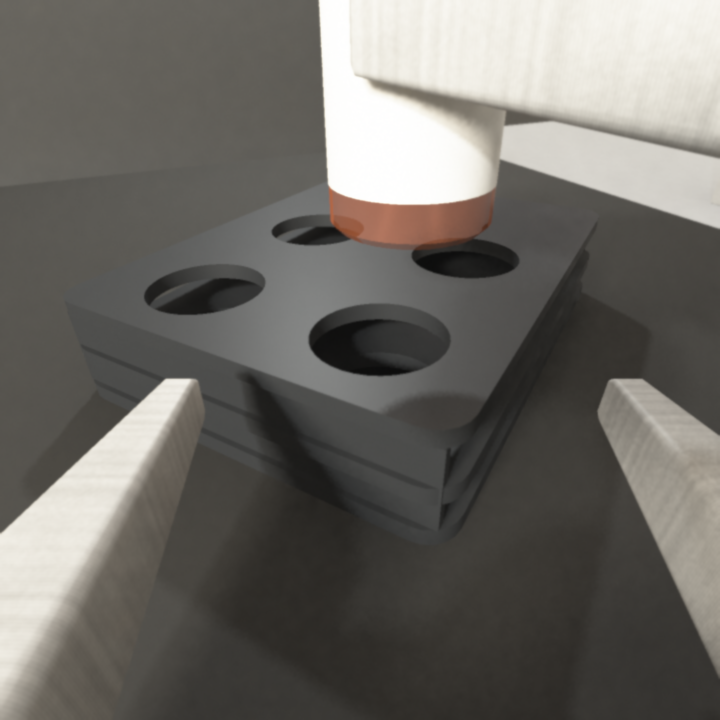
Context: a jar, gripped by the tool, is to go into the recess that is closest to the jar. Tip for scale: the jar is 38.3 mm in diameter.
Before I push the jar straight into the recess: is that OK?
No. Shift the jar 7.3 mm to the left and 1.6 mm further from the camera. Then guide it straight in.

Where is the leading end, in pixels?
(409, 223)

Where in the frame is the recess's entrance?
(379, 335)

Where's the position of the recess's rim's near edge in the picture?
(376, 376)

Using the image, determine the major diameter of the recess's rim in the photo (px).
142 px

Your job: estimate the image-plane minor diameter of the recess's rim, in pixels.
72 px

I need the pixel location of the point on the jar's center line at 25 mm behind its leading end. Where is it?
(414, 109)

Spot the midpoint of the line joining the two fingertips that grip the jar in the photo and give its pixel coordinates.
(403, 31)

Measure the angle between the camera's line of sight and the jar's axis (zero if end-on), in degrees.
71.7°

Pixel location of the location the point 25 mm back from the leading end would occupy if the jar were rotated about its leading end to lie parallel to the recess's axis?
(414, 109)

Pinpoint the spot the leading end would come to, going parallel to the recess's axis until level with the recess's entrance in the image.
(405, 339)
